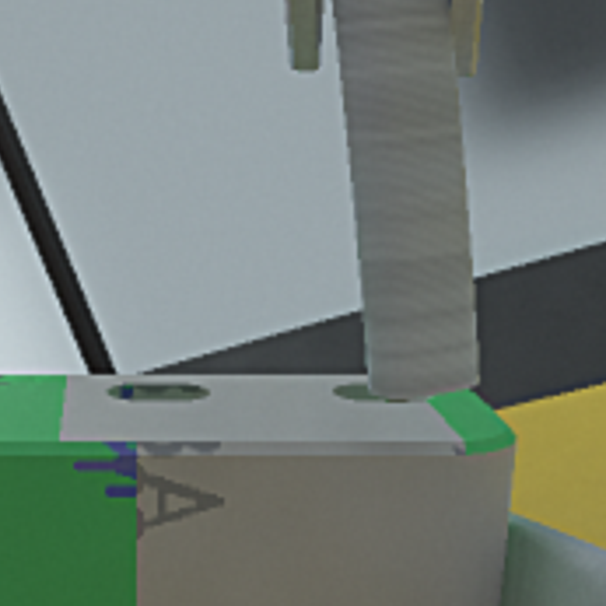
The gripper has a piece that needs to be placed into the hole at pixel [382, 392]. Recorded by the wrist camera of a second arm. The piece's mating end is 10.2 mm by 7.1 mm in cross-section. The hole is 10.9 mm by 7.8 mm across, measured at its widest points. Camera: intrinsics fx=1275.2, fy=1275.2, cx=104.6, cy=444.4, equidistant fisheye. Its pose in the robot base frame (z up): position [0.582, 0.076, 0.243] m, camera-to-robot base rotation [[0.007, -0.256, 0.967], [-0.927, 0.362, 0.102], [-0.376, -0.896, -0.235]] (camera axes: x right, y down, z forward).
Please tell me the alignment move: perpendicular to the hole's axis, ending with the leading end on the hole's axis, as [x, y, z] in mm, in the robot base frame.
[22.1, -1.3, 0.2]
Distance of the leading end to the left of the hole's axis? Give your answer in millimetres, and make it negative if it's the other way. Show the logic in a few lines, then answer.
Leading end at [424, 385], hole at [382, 392]
Gap along the axis ≈ 6.3 mm
Pushed straight in, it lands at [419, 453]
Its miss has a component of 40.9 px to the right
Scale that way ≈ 10.11 px/mm
Offset = 40.9 / 10.11 = 4.0 mm
Answer: -4.0
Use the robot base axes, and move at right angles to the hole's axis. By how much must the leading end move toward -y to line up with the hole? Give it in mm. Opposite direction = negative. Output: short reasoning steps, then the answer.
Move to the right ≈ -4.0 mm, along [-0.23, -0.90, -0.37]
Move further from the camera ≈ 21.8 mm, along [0.97, -0.22, -0.06]
y: -4.0 × -0.9 + 21.8 × -0.22 = -1.2 mm
Answer: +1.2
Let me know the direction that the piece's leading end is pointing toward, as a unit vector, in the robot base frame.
[0.02, 0.26, -0.97]
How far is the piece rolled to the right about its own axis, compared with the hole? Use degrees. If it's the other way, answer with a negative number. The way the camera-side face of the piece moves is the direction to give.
+12
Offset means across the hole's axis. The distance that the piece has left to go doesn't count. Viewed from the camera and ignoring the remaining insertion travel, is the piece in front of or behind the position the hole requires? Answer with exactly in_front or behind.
in_front
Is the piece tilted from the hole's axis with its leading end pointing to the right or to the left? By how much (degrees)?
Right, 7°
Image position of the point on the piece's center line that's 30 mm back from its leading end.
[395, 43]
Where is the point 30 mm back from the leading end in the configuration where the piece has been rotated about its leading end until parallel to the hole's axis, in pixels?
[438, 43]
